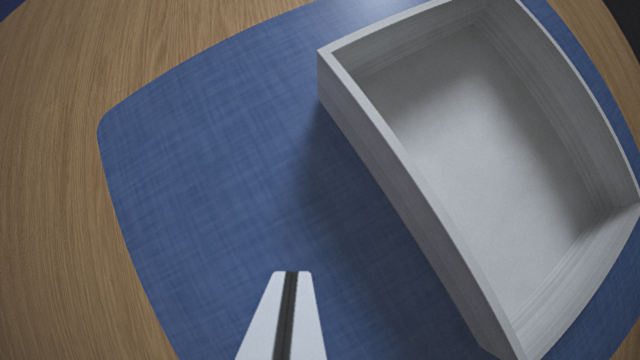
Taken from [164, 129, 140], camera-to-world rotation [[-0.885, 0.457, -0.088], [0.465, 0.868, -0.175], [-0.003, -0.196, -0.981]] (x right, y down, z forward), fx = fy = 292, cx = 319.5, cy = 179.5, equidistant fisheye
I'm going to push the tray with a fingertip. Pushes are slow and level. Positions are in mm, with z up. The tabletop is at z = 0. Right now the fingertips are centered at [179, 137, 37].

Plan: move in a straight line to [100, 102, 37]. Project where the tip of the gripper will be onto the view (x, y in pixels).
[430, 100]

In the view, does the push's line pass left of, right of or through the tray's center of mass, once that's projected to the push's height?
Left of it

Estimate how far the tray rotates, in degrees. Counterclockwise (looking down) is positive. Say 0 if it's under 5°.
-16
